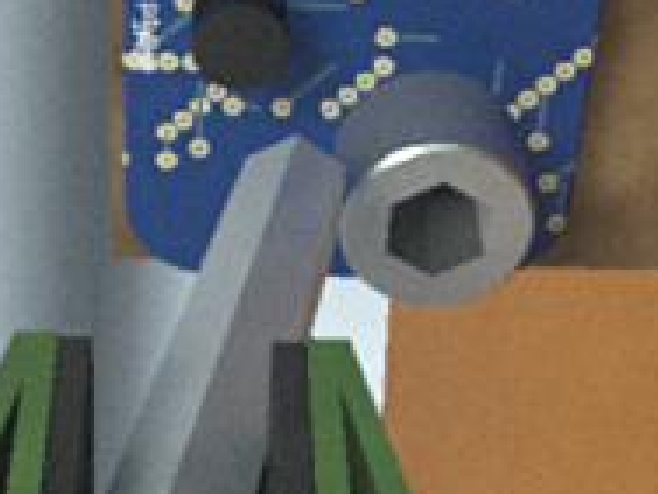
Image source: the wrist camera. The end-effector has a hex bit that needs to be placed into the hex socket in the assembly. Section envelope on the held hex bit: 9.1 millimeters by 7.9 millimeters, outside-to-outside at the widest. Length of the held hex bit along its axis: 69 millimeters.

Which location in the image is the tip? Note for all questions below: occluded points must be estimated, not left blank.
[295, 187]
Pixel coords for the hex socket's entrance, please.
[438, 230]
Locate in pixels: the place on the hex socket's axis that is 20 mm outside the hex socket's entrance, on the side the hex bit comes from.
[461, 381]
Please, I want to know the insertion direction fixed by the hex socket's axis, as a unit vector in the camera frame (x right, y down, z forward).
[0.00, -0.63, 0.77]
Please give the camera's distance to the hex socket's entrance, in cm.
17.1 cm
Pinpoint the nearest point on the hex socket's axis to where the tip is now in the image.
[441, 247]
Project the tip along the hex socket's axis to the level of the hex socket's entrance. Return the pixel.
[294, 170]
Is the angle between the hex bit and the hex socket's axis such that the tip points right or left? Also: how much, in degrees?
right, 6.4 degrees
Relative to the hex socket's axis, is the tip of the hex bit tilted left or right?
right
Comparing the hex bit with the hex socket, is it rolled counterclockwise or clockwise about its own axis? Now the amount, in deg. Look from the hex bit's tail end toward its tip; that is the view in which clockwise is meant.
0.0 degrees
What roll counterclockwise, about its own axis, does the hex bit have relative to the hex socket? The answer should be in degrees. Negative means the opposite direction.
0.0
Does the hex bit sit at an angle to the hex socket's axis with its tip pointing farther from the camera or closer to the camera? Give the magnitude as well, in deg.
farther, 15.0 degrees
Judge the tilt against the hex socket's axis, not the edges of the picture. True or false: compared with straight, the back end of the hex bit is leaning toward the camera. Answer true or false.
true
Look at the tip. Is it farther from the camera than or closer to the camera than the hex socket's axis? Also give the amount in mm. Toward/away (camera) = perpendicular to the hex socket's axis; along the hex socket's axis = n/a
closer, 7 mm
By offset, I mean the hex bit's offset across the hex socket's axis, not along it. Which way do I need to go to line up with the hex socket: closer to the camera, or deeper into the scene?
Deeper into the scene.
